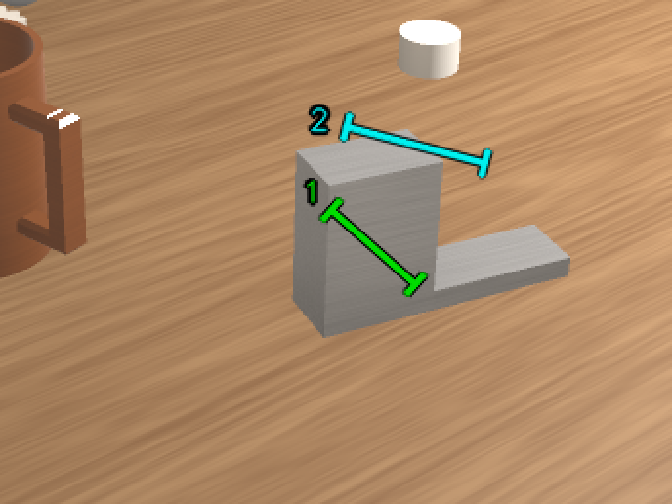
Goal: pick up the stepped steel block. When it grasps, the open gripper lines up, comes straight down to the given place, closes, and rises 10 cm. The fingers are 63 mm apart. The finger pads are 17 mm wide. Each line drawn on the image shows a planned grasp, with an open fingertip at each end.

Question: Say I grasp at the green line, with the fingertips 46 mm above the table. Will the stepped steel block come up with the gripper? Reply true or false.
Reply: false
